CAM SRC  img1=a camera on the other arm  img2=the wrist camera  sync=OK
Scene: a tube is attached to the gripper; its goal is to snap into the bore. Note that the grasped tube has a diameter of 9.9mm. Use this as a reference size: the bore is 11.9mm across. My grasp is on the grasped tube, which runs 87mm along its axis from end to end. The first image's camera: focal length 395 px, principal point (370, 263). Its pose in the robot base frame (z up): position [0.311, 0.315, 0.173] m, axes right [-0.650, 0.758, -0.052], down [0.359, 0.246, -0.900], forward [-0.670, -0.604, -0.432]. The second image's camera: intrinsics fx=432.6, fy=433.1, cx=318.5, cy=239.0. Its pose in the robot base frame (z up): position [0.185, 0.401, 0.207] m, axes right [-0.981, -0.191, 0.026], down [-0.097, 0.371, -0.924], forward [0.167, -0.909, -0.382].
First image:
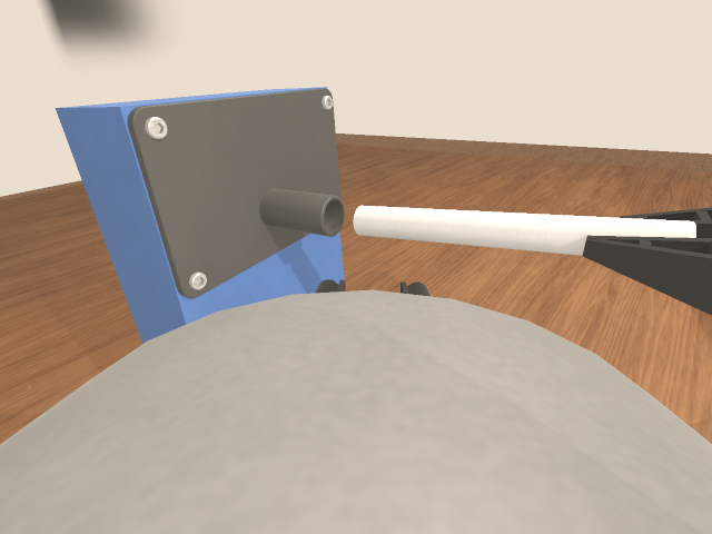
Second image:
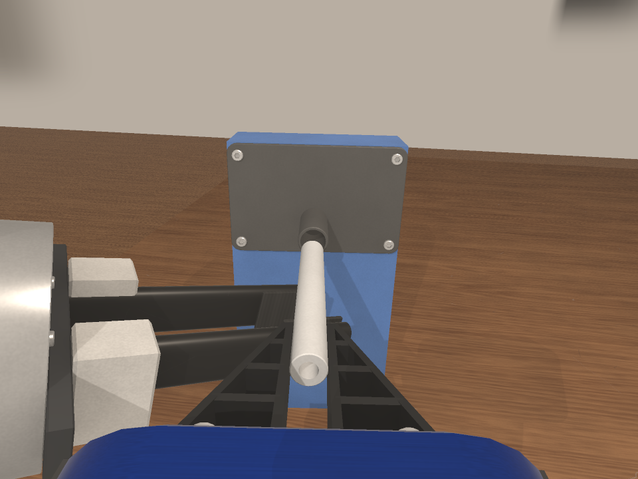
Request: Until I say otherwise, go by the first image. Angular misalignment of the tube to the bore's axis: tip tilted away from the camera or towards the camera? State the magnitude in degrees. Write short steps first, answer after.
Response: If it were straight, the tube would be seen about 60° from end-on
It's seen about 59° from end-on
Its back end leans 60 - 59 = 1° towards the camera, so its tip points away from the camera
So: 1° away
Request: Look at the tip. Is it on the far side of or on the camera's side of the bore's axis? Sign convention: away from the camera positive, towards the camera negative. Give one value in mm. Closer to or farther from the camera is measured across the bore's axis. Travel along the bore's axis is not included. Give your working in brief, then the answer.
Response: The first image: tip at (361, 220), bore at (334, 216)
The second image: tip at (312, 251), bore at (313, 241)
Let g be the gap along the axis, d the offset away from the first image's camera, and s the offset downward in the first image
s ≈ 0.1 mm
In the first image it looks 9.1 mm out along the axis: 0.83 g + 0.56 d = 9.1
In the second image it looks -0.3 mm across the axis (right is positive): 0.93 d - 0.38 s = -0.3
Solving: g = 11.2 mm, d = -0.3 mm
So: -0.3
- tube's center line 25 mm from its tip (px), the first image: (432, 225)
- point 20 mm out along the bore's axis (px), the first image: (385, 223)
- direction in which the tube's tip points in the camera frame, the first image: [-0.86, -0.11, 0.49]
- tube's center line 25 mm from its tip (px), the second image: (311, 273)
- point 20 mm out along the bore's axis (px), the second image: (312, 259)
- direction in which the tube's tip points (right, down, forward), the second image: [0.00, -0.32, 0.95]
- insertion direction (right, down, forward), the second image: [0.00, -0.38, 0.92]
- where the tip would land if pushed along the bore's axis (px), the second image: (312, 241)
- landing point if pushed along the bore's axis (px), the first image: (333, 216)
